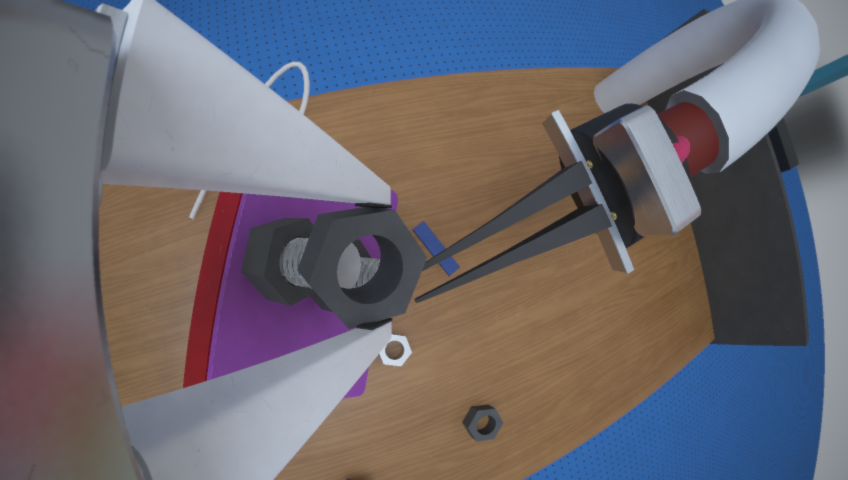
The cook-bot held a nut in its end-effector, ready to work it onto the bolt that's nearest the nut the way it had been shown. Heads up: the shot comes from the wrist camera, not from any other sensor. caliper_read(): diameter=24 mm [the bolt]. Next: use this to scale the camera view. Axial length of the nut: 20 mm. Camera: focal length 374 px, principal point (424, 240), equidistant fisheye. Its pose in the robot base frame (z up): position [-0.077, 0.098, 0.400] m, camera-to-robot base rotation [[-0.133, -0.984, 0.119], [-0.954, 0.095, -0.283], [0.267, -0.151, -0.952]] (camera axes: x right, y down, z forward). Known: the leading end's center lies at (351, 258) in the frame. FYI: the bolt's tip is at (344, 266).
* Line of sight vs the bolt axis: 48°
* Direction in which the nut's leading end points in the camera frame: [-0.50, -0.15, 0.85]
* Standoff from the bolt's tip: 13.3 mm
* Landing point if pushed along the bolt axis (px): (327, 256)
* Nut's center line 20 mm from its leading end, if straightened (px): (393, 262)
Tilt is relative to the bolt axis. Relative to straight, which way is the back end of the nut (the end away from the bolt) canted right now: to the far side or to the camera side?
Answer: Camera side
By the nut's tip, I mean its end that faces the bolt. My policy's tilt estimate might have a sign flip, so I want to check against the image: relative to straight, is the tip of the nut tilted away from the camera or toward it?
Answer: The tip is tilted away from the camera.
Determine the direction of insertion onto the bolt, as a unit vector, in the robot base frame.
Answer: [0.21, 0.68, -0.71]
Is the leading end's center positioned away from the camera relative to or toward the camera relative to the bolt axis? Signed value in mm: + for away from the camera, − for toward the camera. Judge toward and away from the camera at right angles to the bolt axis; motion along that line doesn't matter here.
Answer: -11.1
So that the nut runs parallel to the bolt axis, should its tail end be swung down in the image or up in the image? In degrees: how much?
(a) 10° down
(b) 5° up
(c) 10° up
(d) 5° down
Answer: c
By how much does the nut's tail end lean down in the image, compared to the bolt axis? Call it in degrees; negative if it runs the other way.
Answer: 10
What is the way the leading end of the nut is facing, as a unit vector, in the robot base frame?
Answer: [0.32, 0.22, -0.92]
